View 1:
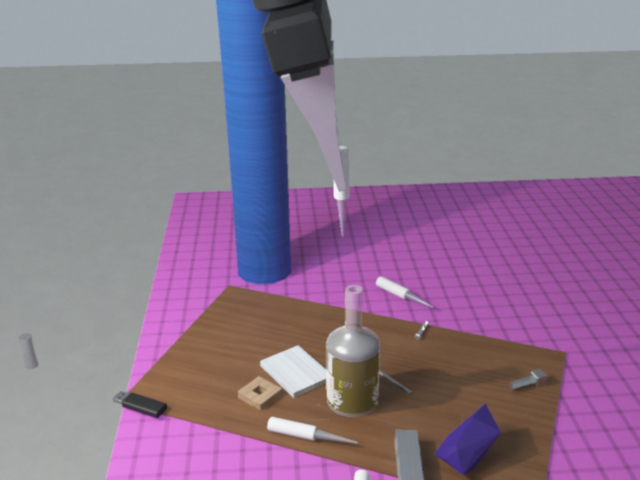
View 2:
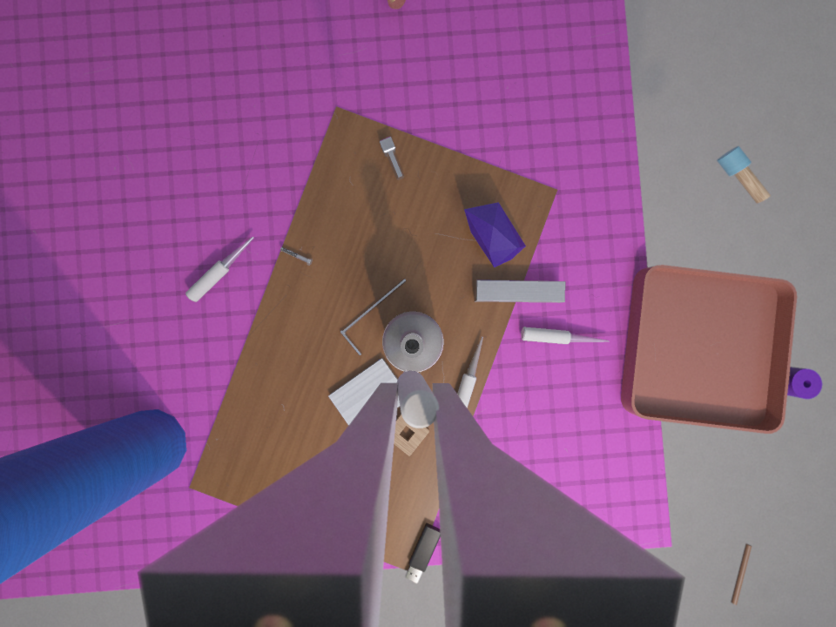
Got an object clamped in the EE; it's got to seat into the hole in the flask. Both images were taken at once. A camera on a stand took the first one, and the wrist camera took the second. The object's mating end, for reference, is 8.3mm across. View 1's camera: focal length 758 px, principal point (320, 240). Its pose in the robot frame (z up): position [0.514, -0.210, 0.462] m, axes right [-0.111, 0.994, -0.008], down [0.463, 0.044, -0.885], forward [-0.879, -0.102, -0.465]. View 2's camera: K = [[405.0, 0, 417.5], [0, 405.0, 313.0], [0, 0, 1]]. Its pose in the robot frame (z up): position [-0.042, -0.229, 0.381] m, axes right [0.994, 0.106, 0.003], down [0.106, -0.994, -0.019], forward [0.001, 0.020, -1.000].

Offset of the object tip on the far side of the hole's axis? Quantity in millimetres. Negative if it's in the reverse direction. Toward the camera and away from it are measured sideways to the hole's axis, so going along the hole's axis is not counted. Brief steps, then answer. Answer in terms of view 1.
Tip at (342, 236), hole at (354, 289)
Gap along the axis ≈ 50.2 mm
Pushed straight in, it lands at (342, 287)
Its miss has a component of 1.5 px farther from the camera
Scale that way ≈ 0.61 px/mm
Offset = 1.5 / 0.61 = 2.5 mm
Answer: +2.5
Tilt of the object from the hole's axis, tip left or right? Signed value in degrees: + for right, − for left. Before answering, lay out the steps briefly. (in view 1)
Tip at (342, 236)
50 mm back along its center line: (341, 183)
If it were straight, that would be at (343, 180)
The difference has a component of 1.7 px left
At about 1.25 px/mm, that's 1.7 / 1.25 = 1.4 mm
Its rear end leans asin(1.4 / 50) = 2° that way, so its tip points right
Answer: +2
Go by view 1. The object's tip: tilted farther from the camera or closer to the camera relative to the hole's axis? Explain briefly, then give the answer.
If it were straight, the object would be seen about 63° from end-on
It's seen about 58° from end-on
Its rear end leans 63 - 58 = 5° closer to the camera, so its tip points farther from the camera
Answer: Farther
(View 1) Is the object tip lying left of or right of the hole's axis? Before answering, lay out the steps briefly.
Tip at (342, 236), hole at (354, 289)
Gap along the axis ≈ 50.2 mm
Pushed straight in, it lands at (342, 287)
Its miss has a component of 11.4 px left
Scale that way ≈ 1.16 px/mm
Offset = 11.4 / 1.16 = 9.8 mm
Answer: Left
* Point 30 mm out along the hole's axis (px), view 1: (354, 258)
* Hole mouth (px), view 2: (412, 346)
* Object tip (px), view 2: (405, 371)
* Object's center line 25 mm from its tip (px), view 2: (408, 379)
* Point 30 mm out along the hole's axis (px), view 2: (411, 349)
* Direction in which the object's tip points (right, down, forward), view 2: [-0.09, -0.01, 1.00]
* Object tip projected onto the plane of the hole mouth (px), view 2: (407, 361)
